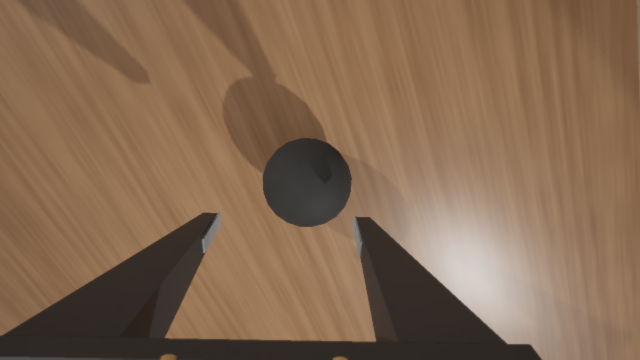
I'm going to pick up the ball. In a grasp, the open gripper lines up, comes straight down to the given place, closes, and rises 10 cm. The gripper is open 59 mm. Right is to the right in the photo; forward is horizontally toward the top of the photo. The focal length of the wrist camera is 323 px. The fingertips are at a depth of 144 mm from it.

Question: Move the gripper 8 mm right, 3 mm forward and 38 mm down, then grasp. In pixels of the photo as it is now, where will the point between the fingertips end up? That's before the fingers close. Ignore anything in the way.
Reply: [306, 183]

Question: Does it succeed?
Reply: Yes.

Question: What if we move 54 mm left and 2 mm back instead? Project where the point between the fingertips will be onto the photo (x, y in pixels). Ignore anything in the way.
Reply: [165, 225]
